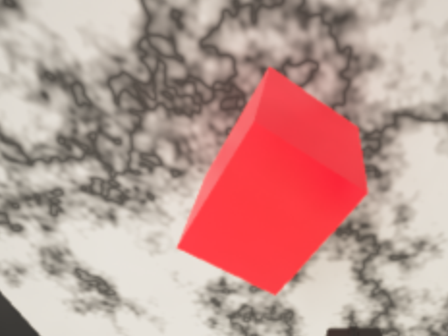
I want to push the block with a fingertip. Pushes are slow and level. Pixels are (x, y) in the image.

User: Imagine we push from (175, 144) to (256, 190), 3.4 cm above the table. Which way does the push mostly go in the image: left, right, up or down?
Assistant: right

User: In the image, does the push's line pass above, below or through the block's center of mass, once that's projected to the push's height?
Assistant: Through it

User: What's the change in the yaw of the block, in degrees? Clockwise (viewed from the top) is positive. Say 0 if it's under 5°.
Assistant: 0
